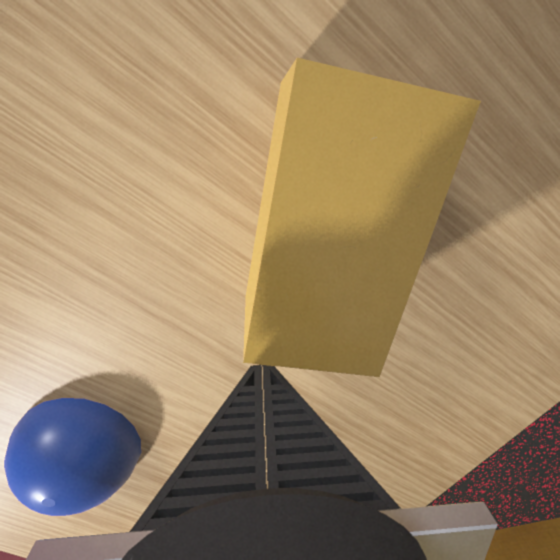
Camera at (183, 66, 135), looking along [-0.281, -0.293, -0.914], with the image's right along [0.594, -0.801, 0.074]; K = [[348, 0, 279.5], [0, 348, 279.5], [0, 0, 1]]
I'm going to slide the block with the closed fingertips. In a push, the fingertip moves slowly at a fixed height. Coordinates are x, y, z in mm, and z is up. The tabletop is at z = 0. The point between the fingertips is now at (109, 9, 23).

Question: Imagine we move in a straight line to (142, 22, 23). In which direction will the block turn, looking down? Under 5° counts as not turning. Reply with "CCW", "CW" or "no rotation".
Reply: no rotation
